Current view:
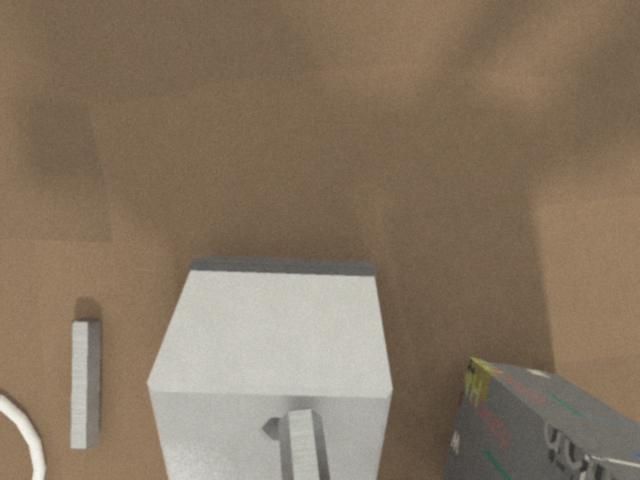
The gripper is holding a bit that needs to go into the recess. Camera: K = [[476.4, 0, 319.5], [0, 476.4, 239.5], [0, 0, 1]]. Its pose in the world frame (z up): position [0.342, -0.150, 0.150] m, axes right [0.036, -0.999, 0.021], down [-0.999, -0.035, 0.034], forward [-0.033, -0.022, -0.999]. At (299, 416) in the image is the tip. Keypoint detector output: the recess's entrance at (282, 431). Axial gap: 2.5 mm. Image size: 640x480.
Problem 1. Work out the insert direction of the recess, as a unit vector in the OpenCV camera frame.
[0.00, -0.54, 0.84]

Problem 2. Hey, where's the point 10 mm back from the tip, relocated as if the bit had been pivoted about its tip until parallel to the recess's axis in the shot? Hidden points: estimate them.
(297, 462)

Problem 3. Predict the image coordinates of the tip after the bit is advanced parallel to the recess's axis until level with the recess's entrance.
(300, 406)

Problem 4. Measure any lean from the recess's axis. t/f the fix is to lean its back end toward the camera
true

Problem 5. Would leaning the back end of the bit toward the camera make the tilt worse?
No

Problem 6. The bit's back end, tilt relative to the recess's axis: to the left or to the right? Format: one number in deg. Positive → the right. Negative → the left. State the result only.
8.3

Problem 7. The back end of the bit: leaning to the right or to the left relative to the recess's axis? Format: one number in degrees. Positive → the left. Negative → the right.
-8.3

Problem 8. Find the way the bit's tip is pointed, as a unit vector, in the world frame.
[0.67, 0.14, -0.73]

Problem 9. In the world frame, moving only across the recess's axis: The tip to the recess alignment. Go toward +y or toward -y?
+y

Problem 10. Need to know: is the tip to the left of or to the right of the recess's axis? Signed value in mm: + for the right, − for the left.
3.4

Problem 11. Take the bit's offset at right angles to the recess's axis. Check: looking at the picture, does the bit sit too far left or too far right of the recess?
Too far right

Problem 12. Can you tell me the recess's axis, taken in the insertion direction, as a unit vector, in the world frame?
[0.51, 0.00, -0.86]

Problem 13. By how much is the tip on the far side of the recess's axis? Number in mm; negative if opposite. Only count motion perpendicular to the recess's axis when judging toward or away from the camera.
-8.6

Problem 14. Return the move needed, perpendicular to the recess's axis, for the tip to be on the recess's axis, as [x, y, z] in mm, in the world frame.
[-7.3, 3.6, -4.3]
